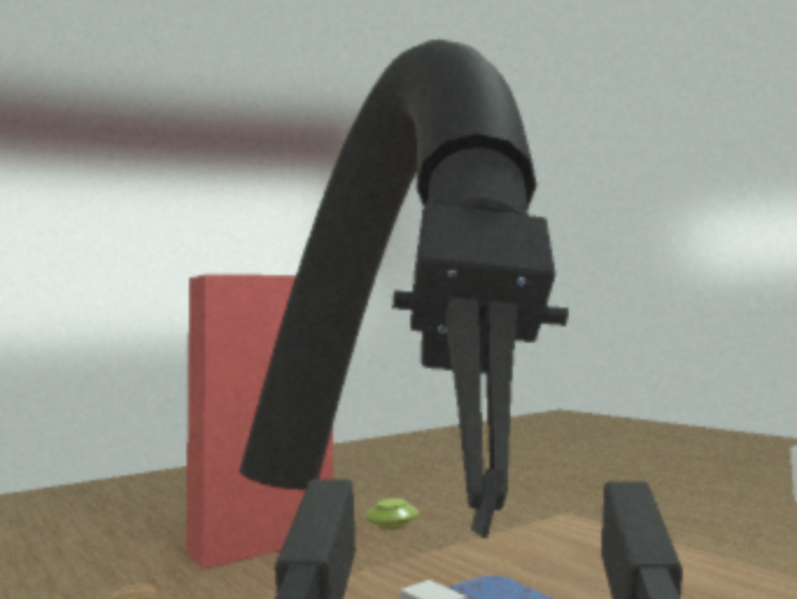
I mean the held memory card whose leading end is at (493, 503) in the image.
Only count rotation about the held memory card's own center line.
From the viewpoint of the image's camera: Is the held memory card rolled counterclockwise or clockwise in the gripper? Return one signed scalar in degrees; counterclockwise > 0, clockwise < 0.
-11
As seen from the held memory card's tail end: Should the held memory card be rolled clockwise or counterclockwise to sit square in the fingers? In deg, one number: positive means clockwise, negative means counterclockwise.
11
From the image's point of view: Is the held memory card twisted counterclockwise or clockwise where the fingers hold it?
Clockwise
